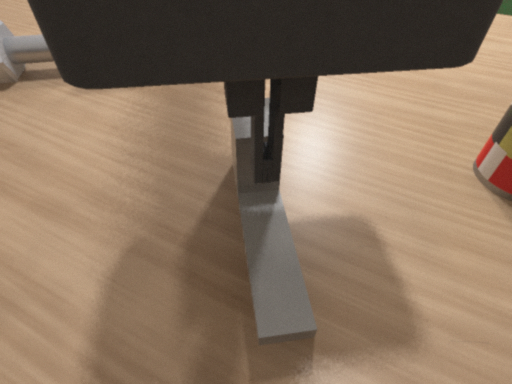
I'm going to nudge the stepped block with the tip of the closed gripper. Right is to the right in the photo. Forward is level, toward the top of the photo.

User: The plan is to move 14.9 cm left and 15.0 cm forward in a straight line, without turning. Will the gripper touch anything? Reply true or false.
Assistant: true
